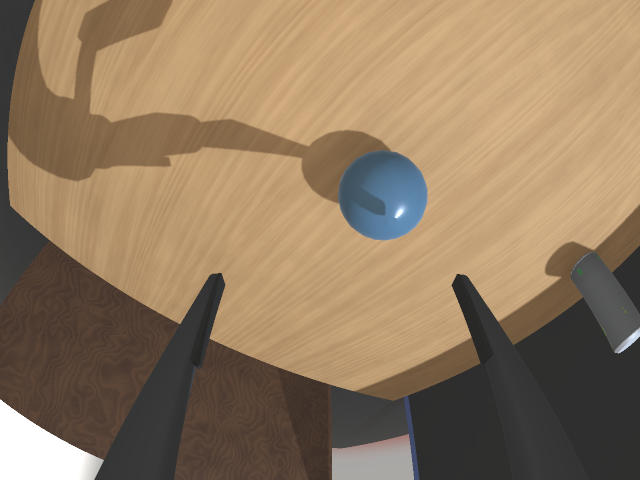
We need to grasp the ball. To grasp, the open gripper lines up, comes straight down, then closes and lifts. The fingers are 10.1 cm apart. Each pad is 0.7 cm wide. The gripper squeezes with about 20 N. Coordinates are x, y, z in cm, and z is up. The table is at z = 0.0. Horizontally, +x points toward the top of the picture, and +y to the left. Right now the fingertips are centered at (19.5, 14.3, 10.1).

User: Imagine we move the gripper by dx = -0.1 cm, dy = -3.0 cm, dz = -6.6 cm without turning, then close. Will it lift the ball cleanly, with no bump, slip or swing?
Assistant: Yes
